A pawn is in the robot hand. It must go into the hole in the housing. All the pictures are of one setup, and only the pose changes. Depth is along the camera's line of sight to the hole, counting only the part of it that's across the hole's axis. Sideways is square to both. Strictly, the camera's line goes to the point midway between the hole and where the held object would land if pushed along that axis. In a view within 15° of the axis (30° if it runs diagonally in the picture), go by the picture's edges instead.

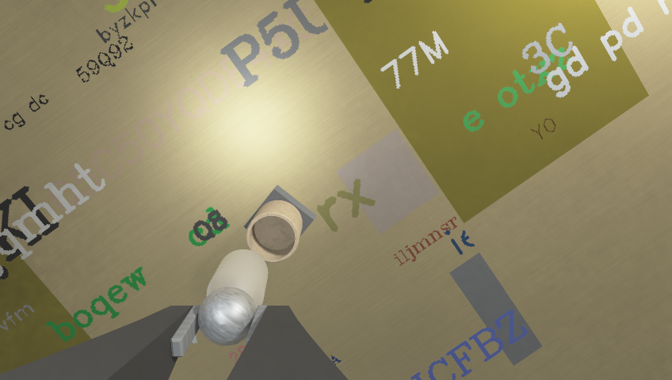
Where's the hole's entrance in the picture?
(272, 237)

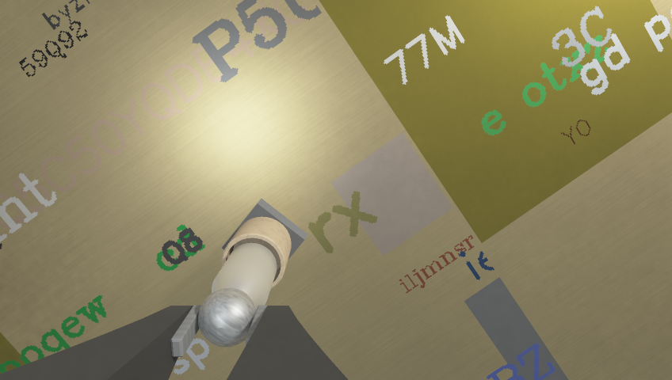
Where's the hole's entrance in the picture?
(253, 264)

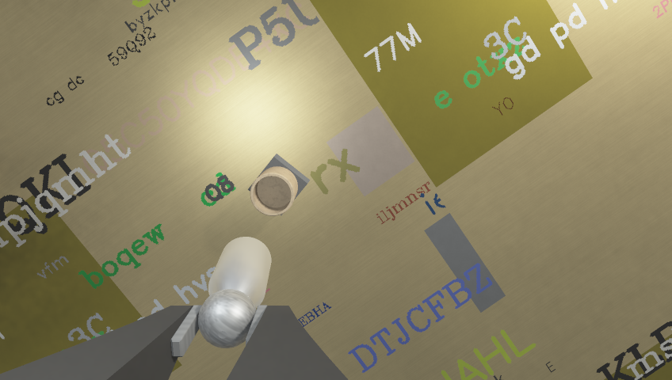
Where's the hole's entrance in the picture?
(272, 194)

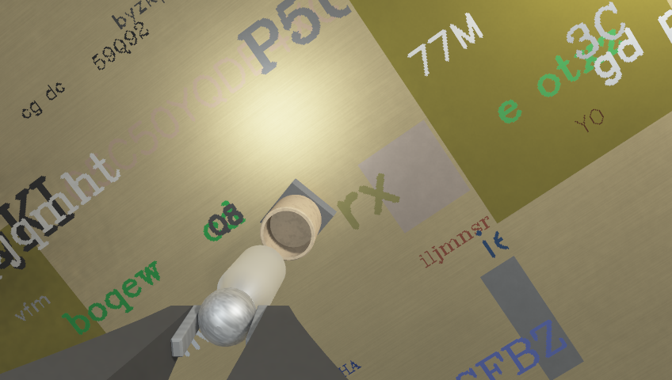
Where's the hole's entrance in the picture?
(287, 234)

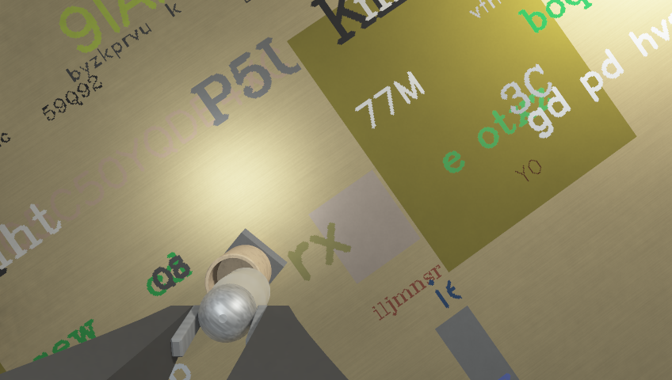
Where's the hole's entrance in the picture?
(233, 282)

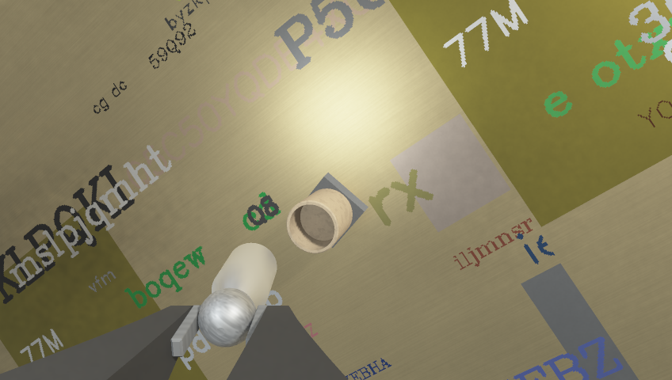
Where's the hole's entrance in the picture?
(311, 227)

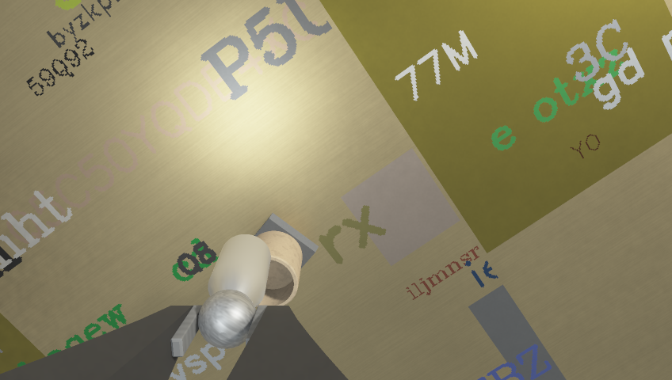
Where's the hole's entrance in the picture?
(267, 283)

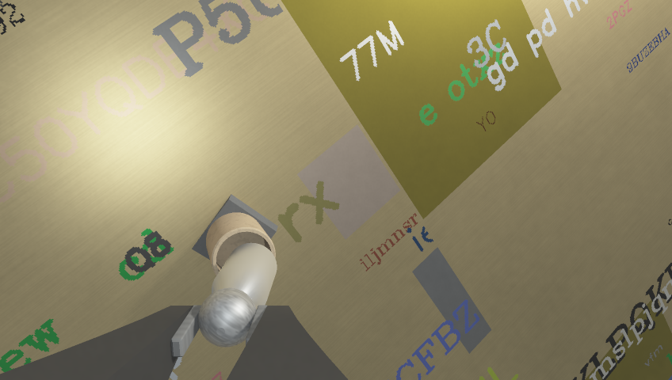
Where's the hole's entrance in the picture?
(244, 258)
